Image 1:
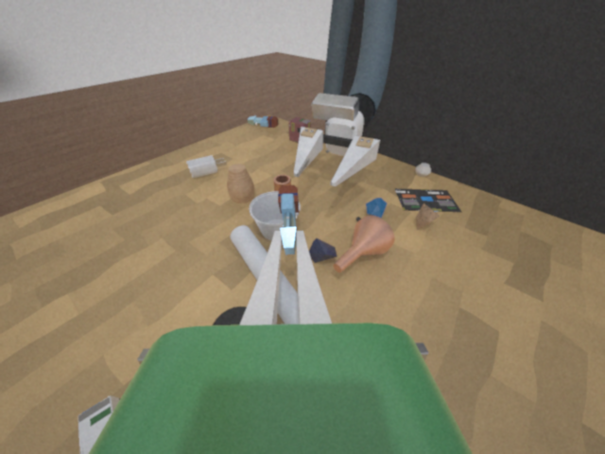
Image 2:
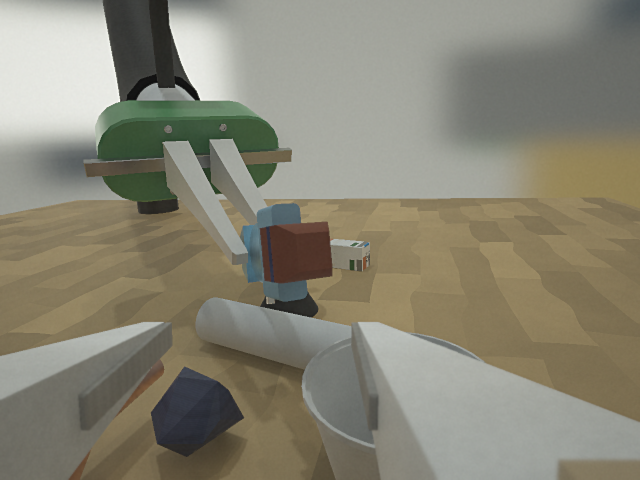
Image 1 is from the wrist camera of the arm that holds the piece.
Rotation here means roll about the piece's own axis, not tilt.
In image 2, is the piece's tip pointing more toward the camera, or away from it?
Toward
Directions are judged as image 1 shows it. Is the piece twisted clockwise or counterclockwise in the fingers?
Counterclockwise
